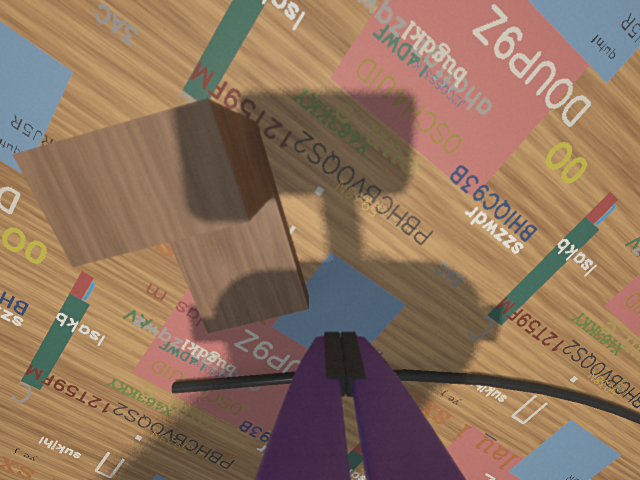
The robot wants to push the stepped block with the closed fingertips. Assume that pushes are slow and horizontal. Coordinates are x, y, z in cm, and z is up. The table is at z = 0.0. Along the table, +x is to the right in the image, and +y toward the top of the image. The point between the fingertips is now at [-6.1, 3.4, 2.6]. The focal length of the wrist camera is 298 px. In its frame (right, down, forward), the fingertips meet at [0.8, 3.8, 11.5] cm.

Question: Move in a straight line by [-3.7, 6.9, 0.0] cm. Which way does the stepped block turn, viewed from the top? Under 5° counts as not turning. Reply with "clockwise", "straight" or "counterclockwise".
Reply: counterclockwise
